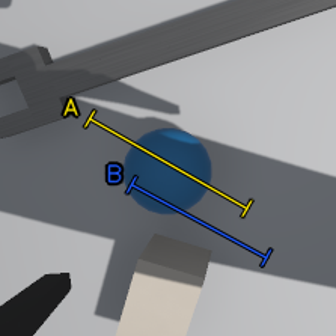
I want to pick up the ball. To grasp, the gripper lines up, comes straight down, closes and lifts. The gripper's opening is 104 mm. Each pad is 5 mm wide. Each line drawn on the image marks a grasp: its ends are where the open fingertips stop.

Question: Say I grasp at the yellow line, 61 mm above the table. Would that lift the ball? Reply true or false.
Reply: false
